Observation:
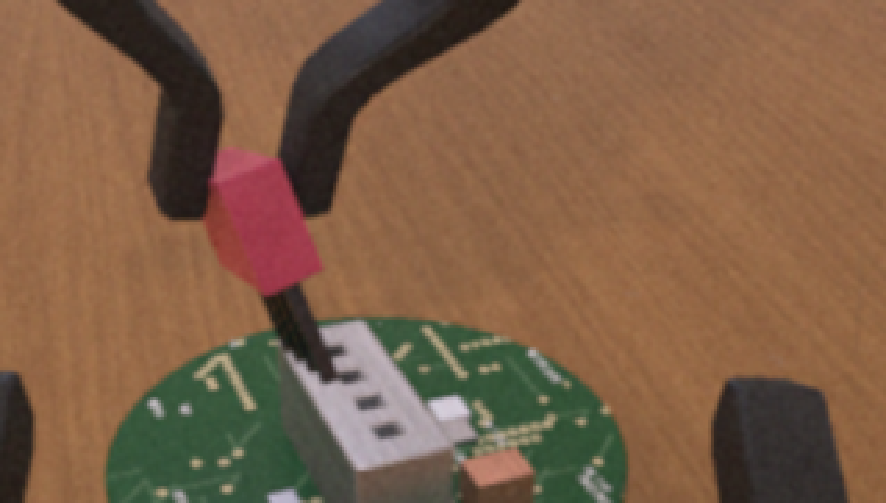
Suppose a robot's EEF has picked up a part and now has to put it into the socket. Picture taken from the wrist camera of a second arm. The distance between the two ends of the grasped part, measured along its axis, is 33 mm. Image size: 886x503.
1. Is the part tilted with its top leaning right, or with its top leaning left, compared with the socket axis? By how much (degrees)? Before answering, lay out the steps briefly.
Leading end at (310, 364)
30 mm back along its center line: (231, 180)
If it were straight, that would be at (301, 181)
The difference has a component of 72.2 px left
At about 7.08 px/mm, that's 72.2 / 7.08 = 10.2 mm
Its top leans asin(10.2 / 30) = 20° that way, so its leading end points right
=> 20 deg left
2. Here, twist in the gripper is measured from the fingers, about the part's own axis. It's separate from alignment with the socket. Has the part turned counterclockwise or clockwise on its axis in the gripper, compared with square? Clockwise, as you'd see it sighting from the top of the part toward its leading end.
clockwise
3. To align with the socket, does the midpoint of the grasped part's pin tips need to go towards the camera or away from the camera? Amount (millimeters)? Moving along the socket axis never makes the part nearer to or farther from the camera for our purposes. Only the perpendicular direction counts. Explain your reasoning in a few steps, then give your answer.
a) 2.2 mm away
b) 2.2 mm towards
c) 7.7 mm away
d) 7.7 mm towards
Leading end at (310, 364), socket at (360, 387)
Gap along the axis ≈ 5.9 mm
Pushed straight in, it lands at (311, 397)
Its miss has a component of 7.7 px towards the camera
Scale that way ≈ 3.57 px/mm
Offset = 7.7 / 3.57 = 2.2 mm
=> a
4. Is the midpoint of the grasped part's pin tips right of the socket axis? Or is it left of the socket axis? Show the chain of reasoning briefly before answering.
Leading end at (310, 364), socket at (360, 387)
Gap along the axis ≈ 5.9 mm
Pushed straight in, it lands at (311, 397)
Its miss has a component of 48.9 px left
Scale that way ≈ 6.53 px/mm
Offset = 48.9 / 6.53 = 7.5 mm
=> left
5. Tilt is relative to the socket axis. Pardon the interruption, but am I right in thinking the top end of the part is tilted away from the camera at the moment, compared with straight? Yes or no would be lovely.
Yes
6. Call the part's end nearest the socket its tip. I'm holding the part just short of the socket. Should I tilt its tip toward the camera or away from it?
Away from the camera.
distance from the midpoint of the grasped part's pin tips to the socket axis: 7.8 mm
